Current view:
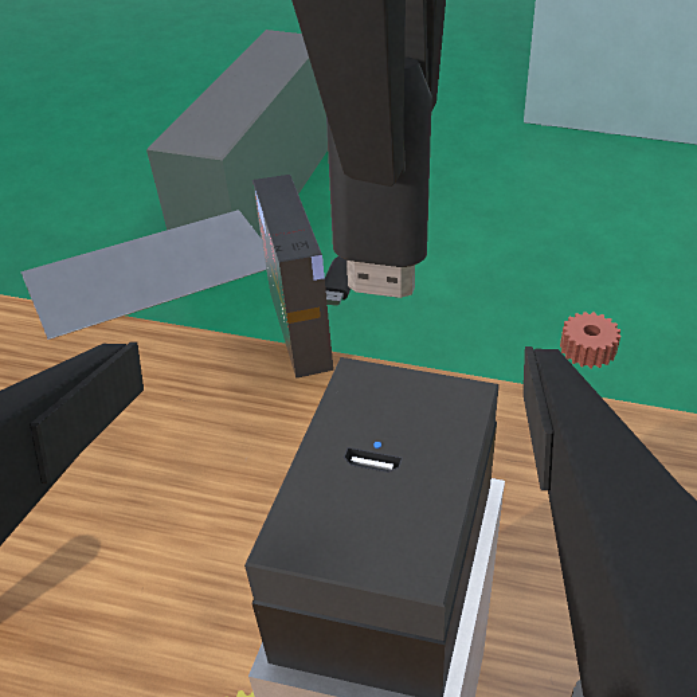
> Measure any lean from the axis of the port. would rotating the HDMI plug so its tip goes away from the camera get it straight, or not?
yes
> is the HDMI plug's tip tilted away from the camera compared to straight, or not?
no
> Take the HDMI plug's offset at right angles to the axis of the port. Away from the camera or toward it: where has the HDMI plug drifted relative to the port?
Toward it
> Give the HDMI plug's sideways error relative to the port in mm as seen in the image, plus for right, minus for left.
+4.0 mm
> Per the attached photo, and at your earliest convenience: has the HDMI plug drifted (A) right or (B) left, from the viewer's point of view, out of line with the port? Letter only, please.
A
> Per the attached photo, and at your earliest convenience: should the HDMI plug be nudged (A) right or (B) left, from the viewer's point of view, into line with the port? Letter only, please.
B
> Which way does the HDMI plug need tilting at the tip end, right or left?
Right
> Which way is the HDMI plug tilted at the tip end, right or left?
Left
